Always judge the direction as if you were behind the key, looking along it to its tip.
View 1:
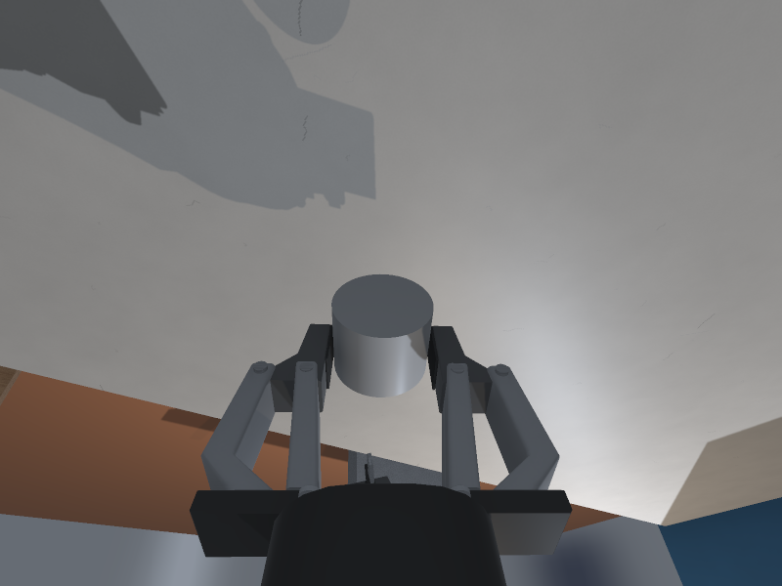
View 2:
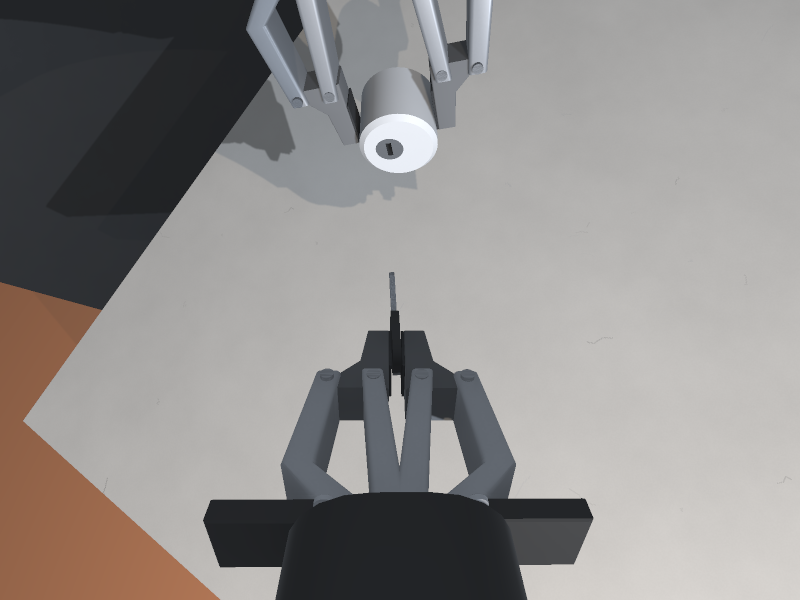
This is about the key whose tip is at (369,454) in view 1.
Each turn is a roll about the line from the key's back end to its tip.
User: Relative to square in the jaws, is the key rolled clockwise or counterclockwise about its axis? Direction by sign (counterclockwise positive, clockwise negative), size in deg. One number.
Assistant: 0

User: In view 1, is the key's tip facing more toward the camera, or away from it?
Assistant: toward

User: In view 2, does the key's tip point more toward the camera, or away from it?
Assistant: away
